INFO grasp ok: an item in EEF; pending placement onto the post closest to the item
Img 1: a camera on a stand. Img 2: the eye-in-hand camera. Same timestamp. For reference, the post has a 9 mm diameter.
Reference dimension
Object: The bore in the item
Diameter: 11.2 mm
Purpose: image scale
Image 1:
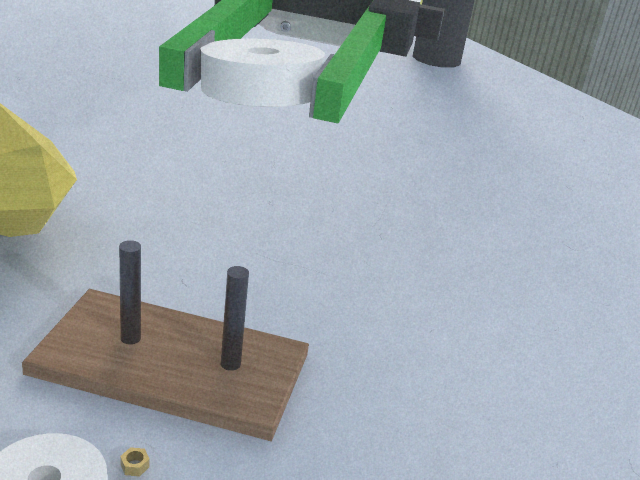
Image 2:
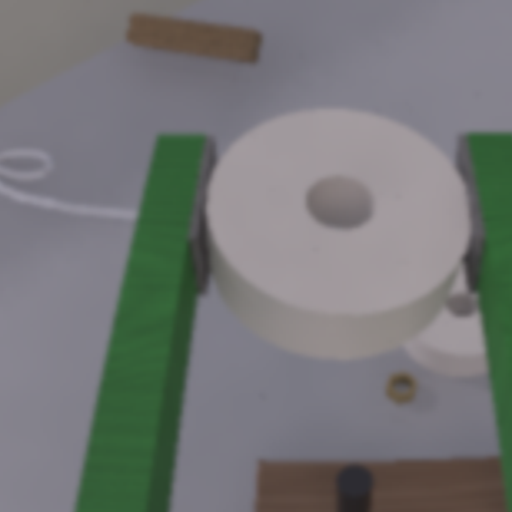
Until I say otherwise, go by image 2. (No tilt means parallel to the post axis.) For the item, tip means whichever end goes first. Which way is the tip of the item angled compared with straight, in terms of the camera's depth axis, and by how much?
Away from the camera, 5°

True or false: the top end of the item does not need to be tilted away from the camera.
False

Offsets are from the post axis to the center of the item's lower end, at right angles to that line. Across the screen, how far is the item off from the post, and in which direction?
4.8 mm to the left

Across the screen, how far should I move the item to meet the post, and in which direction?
4.8 mm to the right

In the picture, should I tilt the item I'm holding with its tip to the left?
No

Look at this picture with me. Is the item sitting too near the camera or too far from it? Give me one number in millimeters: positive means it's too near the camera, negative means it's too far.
-4.1 mm

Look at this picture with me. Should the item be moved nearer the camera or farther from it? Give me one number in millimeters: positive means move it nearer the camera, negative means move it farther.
+4.1 mm

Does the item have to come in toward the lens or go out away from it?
in
